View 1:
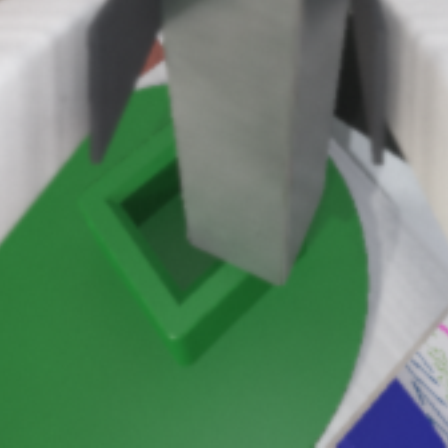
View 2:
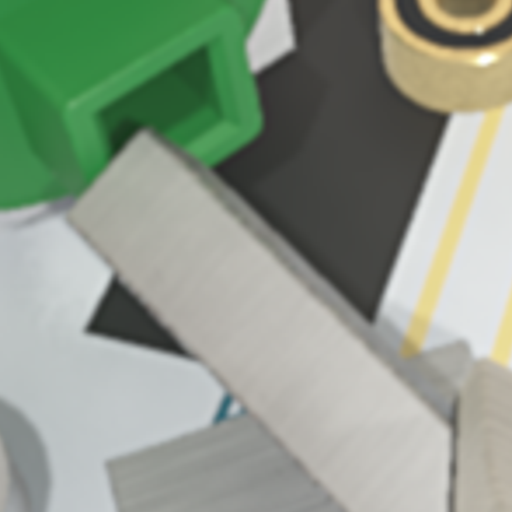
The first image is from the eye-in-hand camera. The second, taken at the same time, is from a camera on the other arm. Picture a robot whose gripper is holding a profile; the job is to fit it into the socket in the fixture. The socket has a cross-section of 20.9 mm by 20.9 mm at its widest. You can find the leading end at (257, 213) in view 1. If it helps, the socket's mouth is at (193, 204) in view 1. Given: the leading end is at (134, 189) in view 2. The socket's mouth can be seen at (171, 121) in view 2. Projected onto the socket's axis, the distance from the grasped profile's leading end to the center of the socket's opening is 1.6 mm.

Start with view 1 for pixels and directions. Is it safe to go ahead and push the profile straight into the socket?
Not yet. Tilt the profile's rear end 3° to the near side, pivoting on its leading end. Twist it 25° clockwise, as seen from its rear end. Move the profile 12 mm left and 5 mm to the far side. Then slide it straight in.
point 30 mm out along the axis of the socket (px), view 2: (282, 232)
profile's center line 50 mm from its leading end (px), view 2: (332, 389)
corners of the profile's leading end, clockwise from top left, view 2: (147, 125), (202, 161), (123, 249), (61, 219)
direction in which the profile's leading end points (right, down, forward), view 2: [-0.70, -0.58, 0.42]
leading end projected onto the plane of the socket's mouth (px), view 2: (129, 183)
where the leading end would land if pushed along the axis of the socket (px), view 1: (257, 216)
